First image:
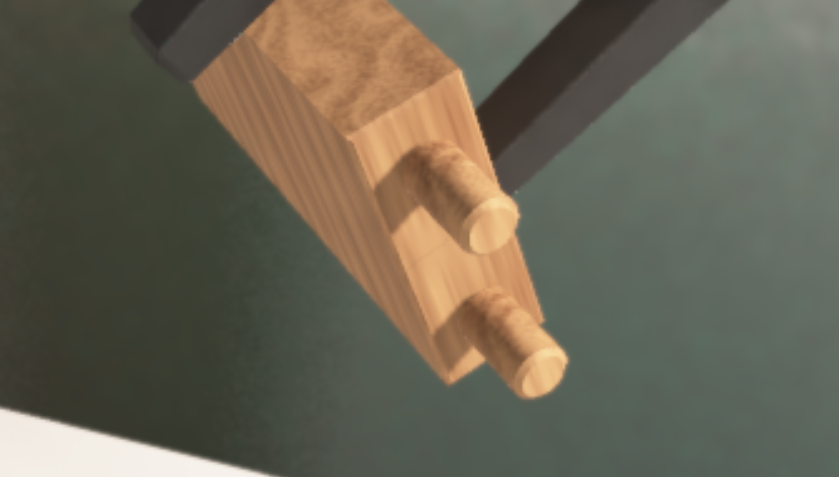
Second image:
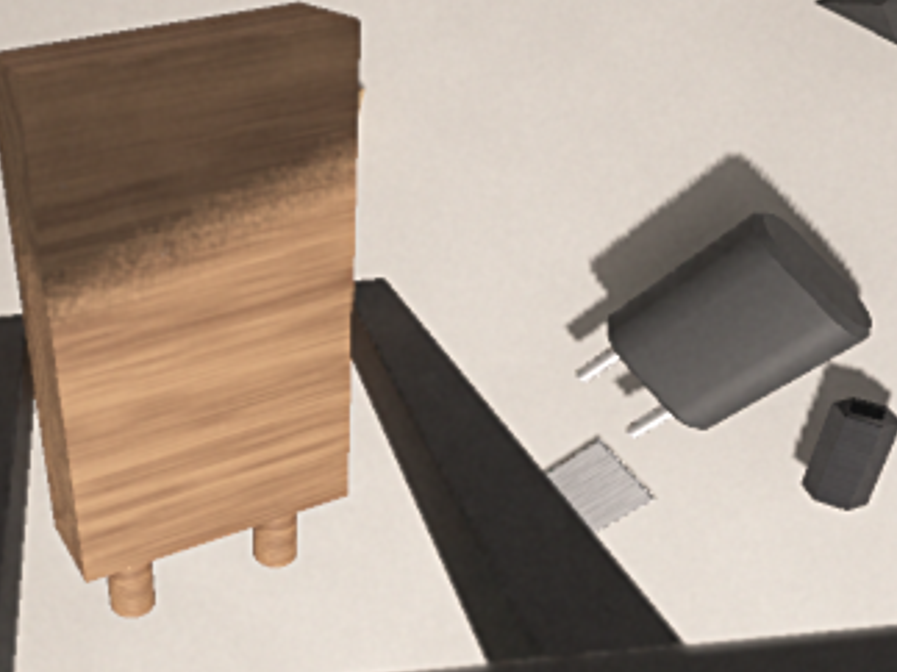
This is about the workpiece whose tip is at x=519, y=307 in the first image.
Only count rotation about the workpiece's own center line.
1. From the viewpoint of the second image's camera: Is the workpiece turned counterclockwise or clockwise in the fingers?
Counterclockwise
